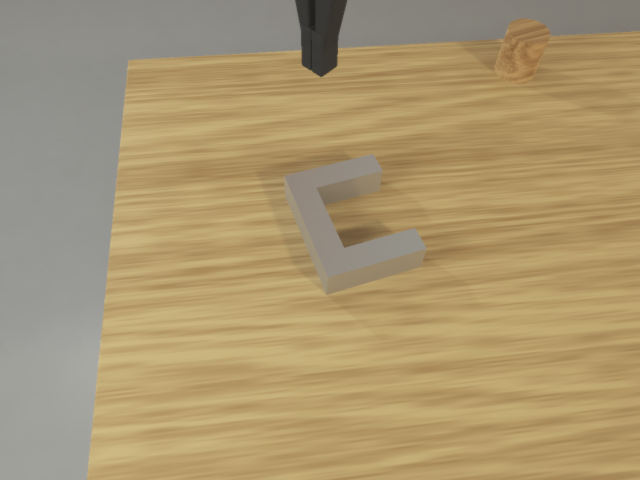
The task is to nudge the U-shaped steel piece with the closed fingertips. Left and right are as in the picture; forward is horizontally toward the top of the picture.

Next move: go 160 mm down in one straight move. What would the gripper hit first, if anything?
The U-shaped steel piece
